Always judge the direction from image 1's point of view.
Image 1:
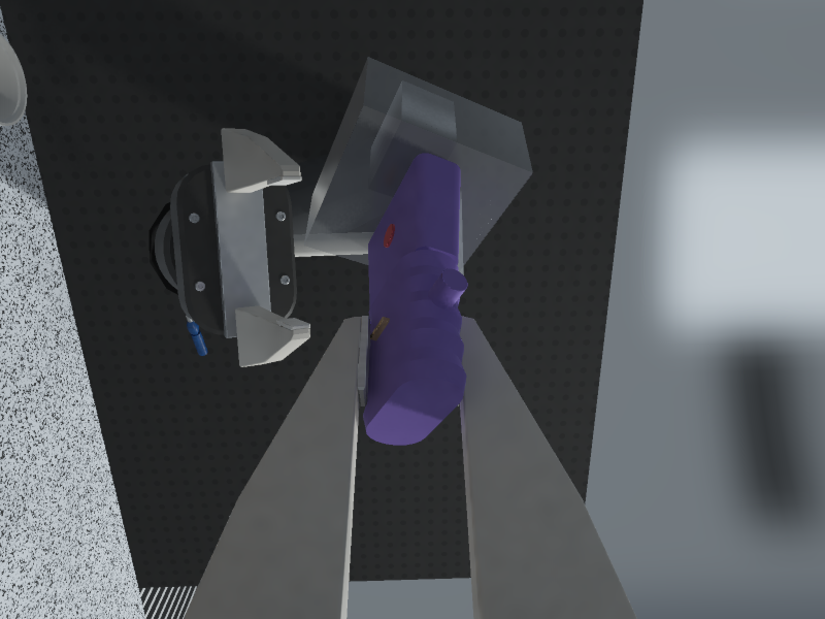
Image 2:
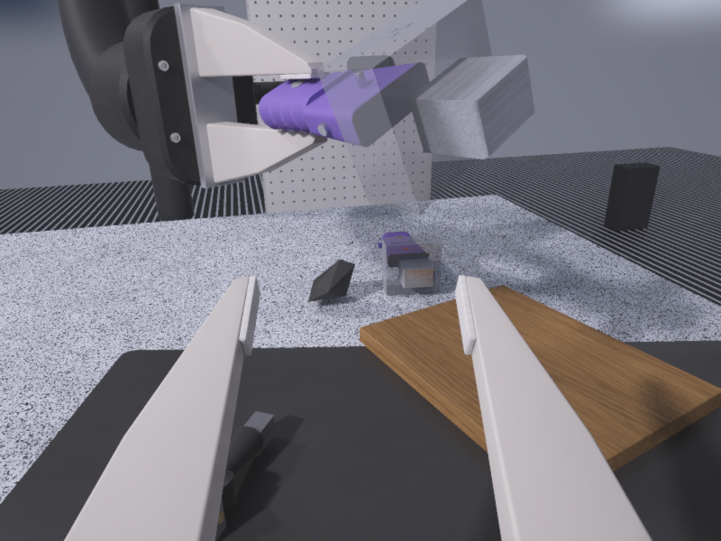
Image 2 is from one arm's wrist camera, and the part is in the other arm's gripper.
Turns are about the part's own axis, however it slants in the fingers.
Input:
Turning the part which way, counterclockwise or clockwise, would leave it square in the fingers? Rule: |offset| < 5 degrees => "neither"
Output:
Counterclockwise

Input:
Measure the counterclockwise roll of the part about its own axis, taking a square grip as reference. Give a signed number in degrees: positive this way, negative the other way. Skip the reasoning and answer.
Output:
-24

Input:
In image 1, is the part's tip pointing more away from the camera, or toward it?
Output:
Away
